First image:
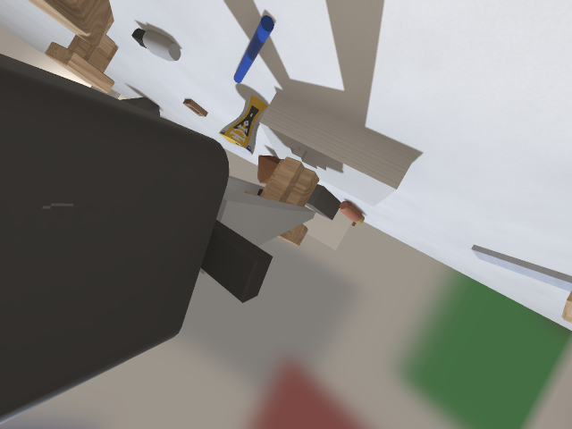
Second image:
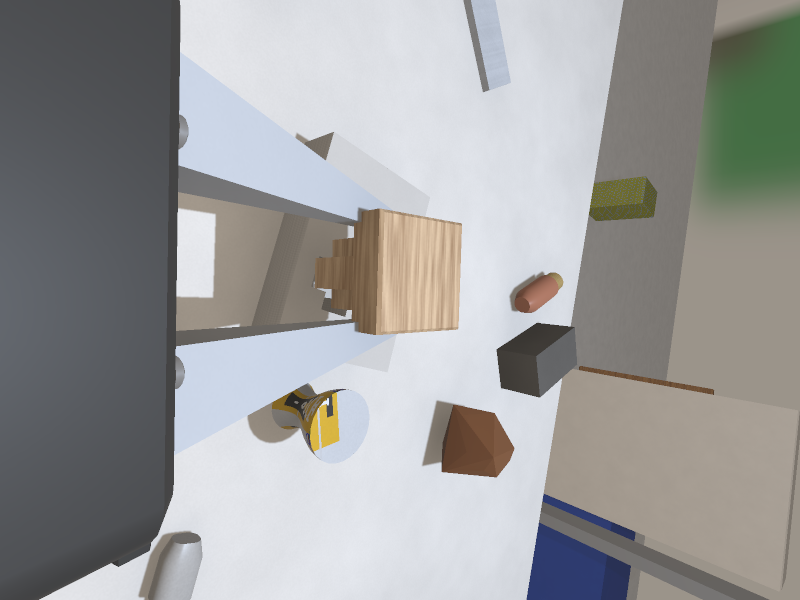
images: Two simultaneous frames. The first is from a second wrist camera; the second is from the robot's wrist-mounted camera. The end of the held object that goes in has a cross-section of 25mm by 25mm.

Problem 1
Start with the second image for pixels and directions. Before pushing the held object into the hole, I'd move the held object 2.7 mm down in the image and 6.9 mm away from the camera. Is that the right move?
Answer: Not yet. Swing the held object's tail end 2.2° away from the camera, pivoting on its tip. Twist it 15.6° clockwise, as seen from its tail end. Then make that move, and push it straight in.
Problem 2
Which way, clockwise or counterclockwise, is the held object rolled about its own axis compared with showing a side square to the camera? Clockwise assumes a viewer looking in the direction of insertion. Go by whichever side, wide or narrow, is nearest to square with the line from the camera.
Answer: Clockwise
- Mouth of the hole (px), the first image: (308, 158)
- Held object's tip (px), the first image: (300, 168)
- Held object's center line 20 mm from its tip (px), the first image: (284, 196)
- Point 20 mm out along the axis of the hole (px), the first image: (293, 185)
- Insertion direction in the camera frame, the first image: [0.50, -0.87, 0.02]
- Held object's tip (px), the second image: (342, 274)
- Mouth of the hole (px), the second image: (341, 281)
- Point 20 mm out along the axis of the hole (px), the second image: (374, 283)
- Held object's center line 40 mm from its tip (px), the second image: (417, 274)
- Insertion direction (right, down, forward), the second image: [-0.68, -0.06, 0.73]
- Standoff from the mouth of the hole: 9.6 mm
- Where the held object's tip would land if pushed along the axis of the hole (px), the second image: (328, 274)
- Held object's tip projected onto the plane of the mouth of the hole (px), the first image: (308, 155)
